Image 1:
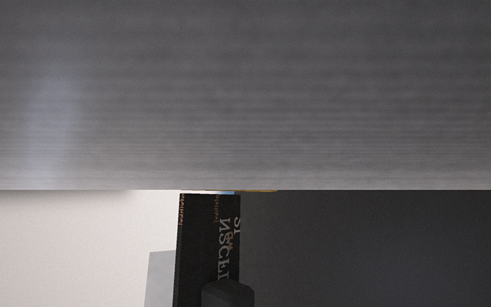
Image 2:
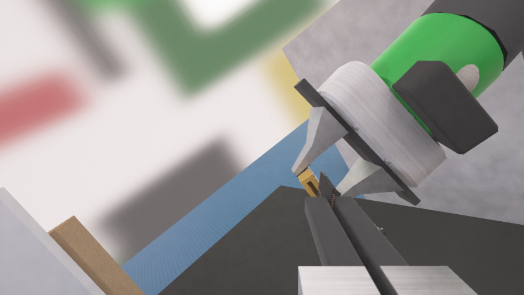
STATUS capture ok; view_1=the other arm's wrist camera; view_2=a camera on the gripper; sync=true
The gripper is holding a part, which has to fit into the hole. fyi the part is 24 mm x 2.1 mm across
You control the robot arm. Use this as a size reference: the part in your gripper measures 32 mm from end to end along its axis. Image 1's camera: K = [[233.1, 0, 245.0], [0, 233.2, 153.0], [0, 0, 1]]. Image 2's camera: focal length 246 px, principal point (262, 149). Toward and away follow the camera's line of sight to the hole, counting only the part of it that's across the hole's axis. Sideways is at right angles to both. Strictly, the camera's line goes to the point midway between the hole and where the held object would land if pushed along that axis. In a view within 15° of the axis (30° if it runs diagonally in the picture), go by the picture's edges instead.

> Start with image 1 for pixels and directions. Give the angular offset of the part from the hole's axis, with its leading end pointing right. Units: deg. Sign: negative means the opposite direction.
0
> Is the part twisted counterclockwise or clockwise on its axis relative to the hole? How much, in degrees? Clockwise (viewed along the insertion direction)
42° clockwise
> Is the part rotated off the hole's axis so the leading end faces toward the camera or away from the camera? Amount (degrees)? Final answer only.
0°
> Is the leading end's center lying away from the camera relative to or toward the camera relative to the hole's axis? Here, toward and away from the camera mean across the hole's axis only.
toward
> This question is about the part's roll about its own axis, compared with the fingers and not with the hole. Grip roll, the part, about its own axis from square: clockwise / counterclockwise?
clockwise
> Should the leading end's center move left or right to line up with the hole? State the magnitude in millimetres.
4.5 mm right
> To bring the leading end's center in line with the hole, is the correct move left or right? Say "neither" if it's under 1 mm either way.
right
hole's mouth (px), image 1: (227, 190)
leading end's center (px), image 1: (213, 193)
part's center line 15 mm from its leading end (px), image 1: (211, 243)
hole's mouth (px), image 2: (318, 195)
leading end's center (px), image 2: (319, 188)
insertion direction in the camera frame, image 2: [0.03, -0.21, 0.98]
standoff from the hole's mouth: 1.2 mm
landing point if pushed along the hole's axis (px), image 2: (319, 187)
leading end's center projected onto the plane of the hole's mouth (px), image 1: (213, 190)
